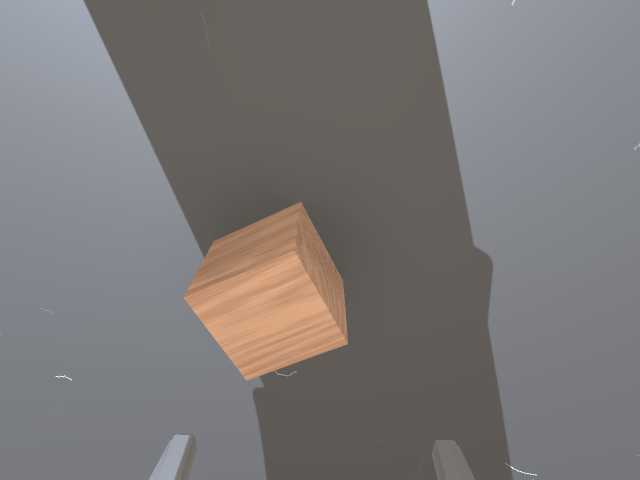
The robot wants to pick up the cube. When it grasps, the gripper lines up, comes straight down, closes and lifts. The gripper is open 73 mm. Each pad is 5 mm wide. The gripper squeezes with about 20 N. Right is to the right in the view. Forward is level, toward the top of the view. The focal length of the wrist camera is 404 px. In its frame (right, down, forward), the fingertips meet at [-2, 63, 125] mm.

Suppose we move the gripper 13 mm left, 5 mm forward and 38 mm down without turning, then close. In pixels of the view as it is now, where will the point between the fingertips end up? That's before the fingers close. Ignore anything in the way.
[282, 348]

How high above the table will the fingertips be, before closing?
21 mm

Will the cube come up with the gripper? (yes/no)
no
